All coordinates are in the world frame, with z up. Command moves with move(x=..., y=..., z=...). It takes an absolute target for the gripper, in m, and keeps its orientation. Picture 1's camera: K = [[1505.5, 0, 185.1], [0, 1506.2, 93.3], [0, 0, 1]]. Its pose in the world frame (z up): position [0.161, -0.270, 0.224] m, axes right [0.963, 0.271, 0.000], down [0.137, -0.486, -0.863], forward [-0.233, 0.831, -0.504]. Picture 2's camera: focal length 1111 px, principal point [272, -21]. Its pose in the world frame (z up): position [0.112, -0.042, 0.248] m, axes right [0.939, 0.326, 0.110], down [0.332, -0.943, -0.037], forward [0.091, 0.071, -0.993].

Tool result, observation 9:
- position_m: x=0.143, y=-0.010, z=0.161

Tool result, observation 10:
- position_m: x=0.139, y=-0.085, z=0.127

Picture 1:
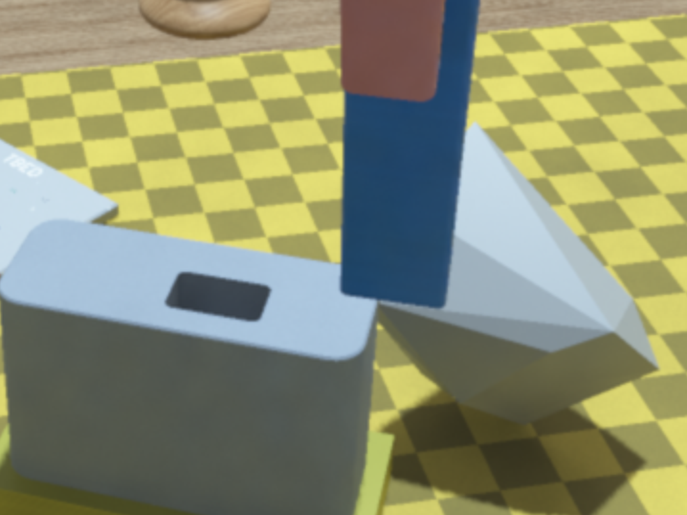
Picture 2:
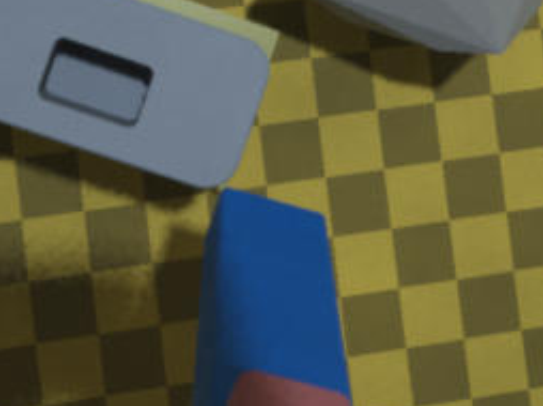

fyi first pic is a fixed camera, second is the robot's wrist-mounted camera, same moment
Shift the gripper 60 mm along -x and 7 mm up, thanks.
move(x=0.079, y=-0.085, z=0.134)
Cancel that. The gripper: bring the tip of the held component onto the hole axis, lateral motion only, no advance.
move(x=0.106, y=-0.073, z=0.127)
